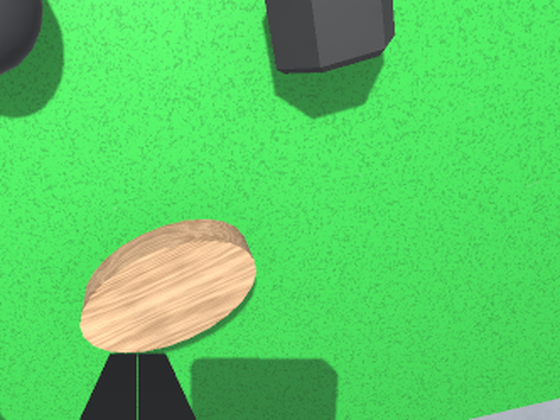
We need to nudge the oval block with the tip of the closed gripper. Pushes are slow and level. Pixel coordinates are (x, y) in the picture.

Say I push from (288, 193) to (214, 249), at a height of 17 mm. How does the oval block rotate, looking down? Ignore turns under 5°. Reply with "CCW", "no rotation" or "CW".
no rotation
